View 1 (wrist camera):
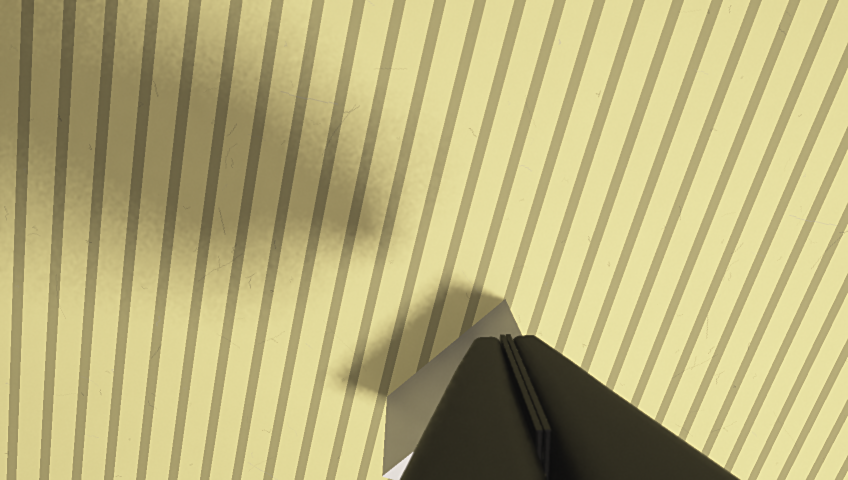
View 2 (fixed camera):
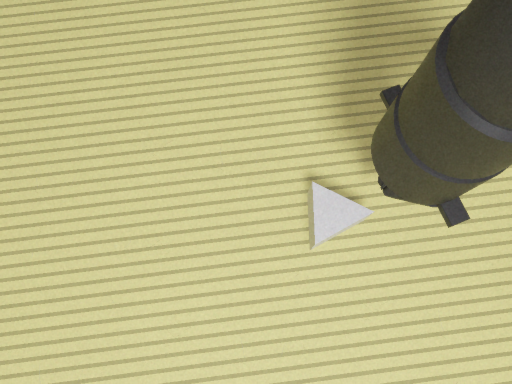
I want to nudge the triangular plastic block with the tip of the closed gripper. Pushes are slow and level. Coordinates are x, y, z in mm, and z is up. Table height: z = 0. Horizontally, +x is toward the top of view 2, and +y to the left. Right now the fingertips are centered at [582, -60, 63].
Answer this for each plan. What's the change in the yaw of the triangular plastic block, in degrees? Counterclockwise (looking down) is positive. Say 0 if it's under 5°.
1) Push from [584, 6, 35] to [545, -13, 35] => 20
